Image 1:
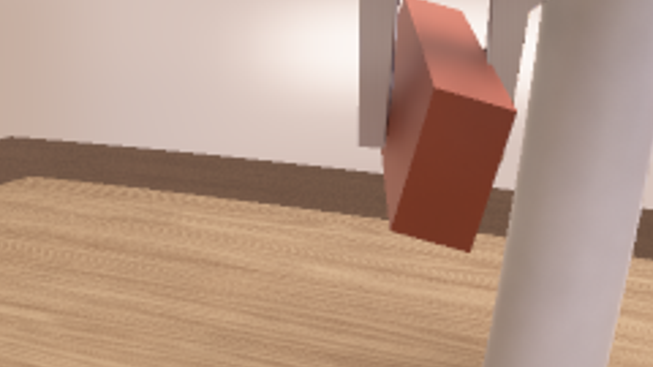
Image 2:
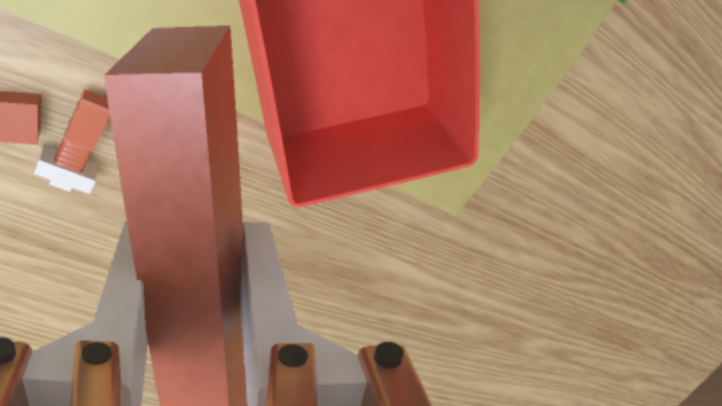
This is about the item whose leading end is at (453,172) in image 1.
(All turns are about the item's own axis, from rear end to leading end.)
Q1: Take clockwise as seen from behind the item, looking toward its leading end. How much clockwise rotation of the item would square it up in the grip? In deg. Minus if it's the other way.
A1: 11

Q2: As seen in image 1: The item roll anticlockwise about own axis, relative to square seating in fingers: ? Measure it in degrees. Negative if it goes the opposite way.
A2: -11

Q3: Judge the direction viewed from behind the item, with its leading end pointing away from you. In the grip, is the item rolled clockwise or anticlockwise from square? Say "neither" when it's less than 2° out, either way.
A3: Anticlockwise

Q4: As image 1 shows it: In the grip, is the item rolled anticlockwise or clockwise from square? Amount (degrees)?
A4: 11° clockwise
